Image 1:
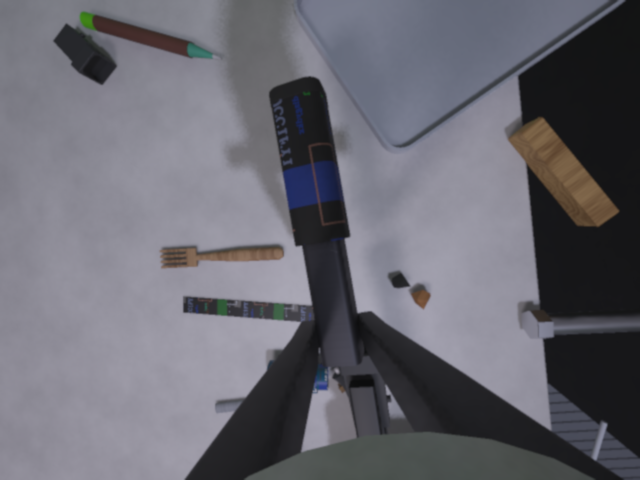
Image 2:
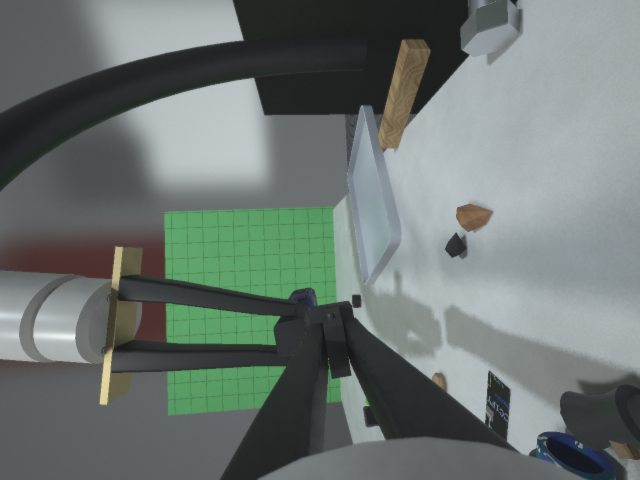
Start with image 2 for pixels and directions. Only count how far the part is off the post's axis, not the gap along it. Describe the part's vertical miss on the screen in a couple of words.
Too far up
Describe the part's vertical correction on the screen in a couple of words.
Move it down
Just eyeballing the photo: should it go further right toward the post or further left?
It should go further left.
